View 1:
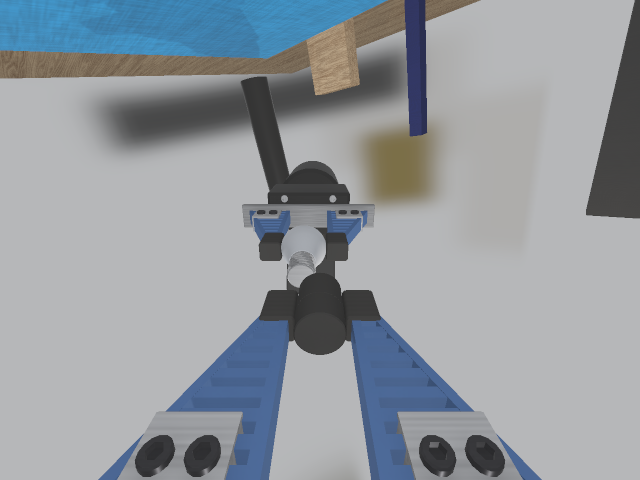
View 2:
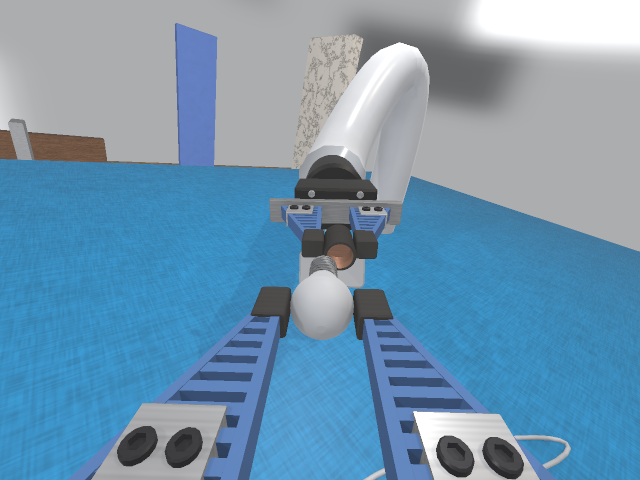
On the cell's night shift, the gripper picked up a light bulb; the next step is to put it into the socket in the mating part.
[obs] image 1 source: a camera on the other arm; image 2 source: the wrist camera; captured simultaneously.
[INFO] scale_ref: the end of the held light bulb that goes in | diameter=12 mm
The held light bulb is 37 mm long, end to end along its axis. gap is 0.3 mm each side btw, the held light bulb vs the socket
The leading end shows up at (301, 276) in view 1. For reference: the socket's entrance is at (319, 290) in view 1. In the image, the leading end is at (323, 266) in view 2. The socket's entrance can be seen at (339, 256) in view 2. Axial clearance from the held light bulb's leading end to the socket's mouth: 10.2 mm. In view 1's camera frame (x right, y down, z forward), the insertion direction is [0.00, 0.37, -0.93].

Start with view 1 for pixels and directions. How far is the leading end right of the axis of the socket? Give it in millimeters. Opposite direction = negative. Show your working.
Leading end at (301, 276), socket at (319, 290)
Gap along the axis ≈ 10.2 mm
Pushed straight in, it lands at (299, 290)
Its miss has a component of 20.5 px left
Scale that way ≈ 2.67 px/mm
Offset = 20.5 / 2.67 = 7.7 mm
Answer: -7.7
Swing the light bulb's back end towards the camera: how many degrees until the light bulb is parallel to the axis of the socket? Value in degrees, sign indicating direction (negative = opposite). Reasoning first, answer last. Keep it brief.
Leading end at (301, 276)
30 mm back along its center line: (304, 244)
If it were straight, that would be at (305, 247)
The difference has a component of 3.9 px towards the camera
At about 1.8 px/mm, that's 3.9 / 1.8 = 2.2 mm
Its back end leans asin(2.2 / 30) = 4° that way, so its leading end points away from the camera
Answer: -4
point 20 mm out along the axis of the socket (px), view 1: (319, 266)
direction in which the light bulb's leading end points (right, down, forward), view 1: [0.01, 0.44, -0.90]
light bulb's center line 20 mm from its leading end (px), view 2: (322, 295)
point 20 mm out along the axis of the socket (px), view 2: (342, 278)
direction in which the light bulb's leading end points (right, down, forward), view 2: [0.03, -0.45, 0.89]
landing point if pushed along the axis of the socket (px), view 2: (323, 256)
